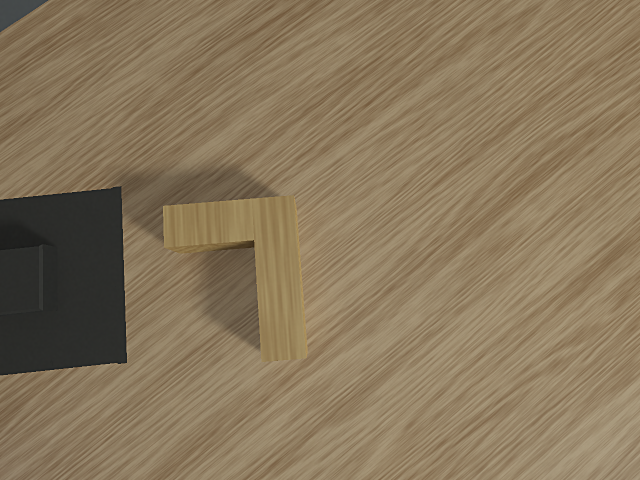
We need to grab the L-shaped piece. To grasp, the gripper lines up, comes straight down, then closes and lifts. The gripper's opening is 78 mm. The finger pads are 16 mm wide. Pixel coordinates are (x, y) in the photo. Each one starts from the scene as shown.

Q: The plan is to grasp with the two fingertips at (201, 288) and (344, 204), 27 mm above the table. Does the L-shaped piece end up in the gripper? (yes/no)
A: no

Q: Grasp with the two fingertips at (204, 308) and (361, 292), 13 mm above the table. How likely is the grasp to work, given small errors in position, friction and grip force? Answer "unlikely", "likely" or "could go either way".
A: likely

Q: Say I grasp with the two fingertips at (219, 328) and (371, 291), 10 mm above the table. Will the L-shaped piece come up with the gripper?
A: Yes

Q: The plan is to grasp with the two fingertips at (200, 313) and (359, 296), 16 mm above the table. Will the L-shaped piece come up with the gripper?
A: Yes.

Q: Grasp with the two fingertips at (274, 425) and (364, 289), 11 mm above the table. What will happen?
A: It slips out as the fingers close.

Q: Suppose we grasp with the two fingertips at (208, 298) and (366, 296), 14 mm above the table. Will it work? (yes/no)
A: yes

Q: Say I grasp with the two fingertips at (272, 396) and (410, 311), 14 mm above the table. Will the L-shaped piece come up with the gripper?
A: No.

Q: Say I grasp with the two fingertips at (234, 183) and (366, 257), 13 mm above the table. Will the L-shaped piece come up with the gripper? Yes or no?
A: No

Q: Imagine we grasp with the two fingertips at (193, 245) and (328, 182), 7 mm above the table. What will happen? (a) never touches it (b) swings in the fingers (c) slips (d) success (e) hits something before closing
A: e

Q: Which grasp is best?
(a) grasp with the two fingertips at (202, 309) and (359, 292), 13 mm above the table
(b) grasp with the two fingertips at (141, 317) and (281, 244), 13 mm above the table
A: (a)
